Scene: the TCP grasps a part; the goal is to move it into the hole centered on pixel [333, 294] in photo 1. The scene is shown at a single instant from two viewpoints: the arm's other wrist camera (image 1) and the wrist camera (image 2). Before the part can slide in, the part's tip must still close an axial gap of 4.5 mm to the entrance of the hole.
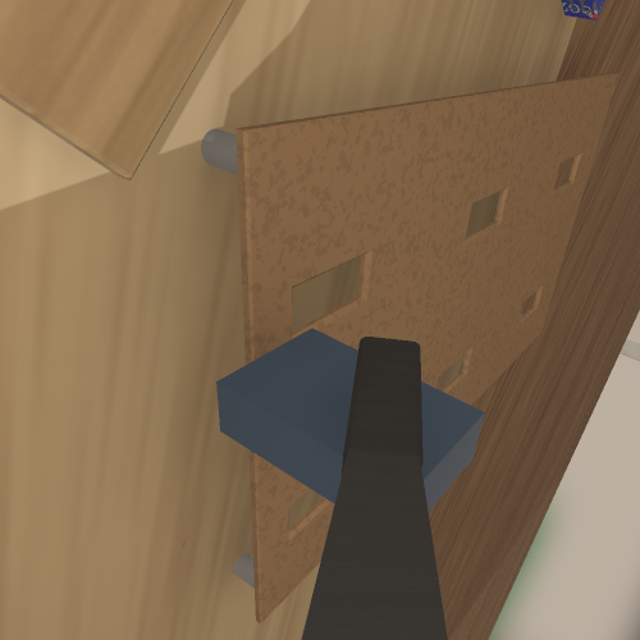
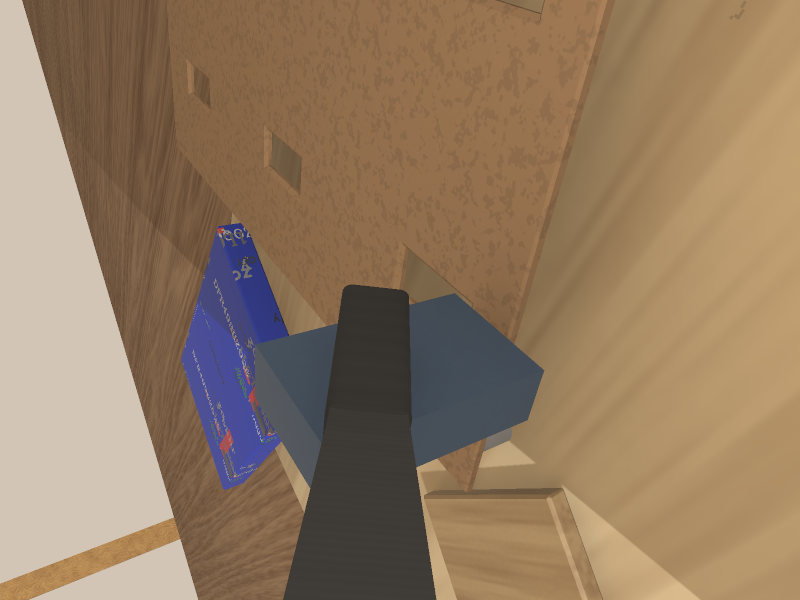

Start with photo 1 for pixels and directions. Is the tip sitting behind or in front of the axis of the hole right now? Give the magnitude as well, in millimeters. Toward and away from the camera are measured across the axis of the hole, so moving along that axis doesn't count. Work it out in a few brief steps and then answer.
Photo 1: tip at [268, 376], hole at [333, 294]
Photo 2: tip at [489, 353], hole at [428, 297]
Let g be the gap along the axis, d the offset away from photo 1's camera, and s the offset downward in photo 1
s ≈ 16.1 mm
In photo 1 it looks -3.8 mm out along the axis: 0.84 g + 0.54 d - 0.05 s = -3.8
In photo 2 it looks 9.6 mm across the axis (down is positive): -0.99 d - 0.17 s = 9.6
Solving: g = 4.4 mm, d = -12.5 mm
Answer: in front, 12.5 mm
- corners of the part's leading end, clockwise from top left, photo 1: [216, 381], [312, 327], [310, 372], [220, 431]
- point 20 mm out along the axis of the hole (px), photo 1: [432, 339]
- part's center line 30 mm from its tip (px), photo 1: [444, 474]
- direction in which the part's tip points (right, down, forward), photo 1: [-0.83, -0.39, 0.39]
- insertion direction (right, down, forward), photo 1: [-0.83, -0.39, 0.39]
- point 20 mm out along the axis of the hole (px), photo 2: [321, 324]
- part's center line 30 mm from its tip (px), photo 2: [287, 421]
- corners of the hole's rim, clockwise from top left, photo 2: [401, 247], [468, 305], [458, 350], [395, 290]
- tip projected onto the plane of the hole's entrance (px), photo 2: [513, 345]
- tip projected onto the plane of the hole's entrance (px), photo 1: [246, 364]
